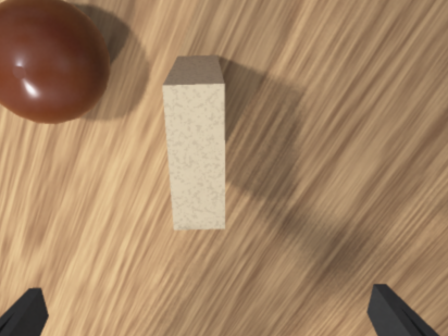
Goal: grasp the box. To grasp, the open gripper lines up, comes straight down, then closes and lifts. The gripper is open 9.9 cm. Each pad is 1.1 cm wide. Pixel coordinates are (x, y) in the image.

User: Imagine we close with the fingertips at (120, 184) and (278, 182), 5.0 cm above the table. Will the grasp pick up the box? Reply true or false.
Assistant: true
